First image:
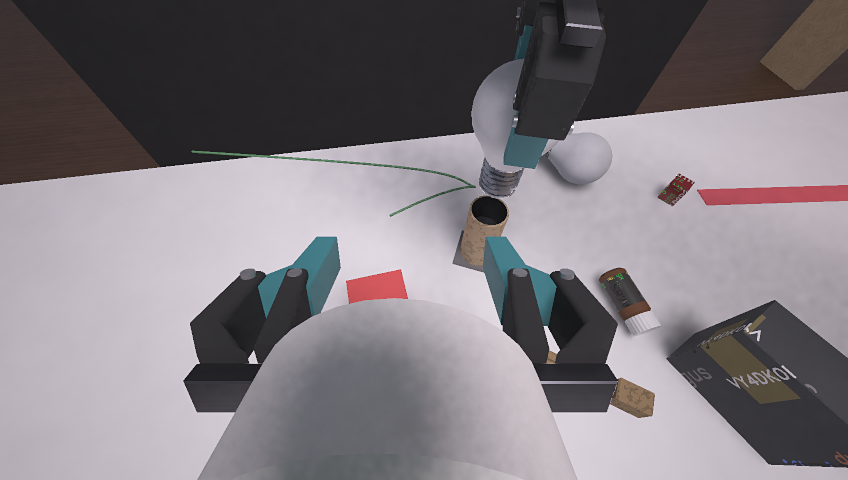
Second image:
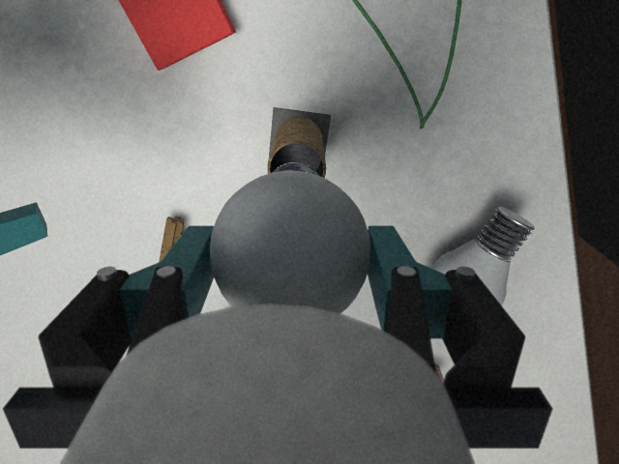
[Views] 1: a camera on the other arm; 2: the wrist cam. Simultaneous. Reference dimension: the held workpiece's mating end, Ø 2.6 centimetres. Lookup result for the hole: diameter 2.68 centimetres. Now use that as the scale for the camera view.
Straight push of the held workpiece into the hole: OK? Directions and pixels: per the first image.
Yes. It's lined up and straight, so push it straight in.
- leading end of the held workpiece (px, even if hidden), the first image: [497, 185]
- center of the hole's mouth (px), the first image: [489, 210]
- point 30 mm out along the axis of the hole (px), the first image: [497, 183]
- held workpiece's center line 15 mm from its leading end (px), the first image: [502, 169]
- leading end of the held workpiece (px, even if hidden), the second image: [295, 189]
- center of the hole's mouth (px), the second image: [296, 169]
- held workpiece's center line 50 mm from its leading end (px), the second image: [291, 240]
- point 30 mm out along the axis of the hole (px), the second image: [295, 190]
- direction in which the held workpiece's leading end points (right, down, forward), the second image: [0.00, -0.44, 0.90]
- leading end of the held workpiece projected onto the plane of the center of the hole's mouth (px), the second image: [296, 169]
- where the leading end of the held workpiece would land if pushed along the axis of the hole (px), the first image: [489, 210]
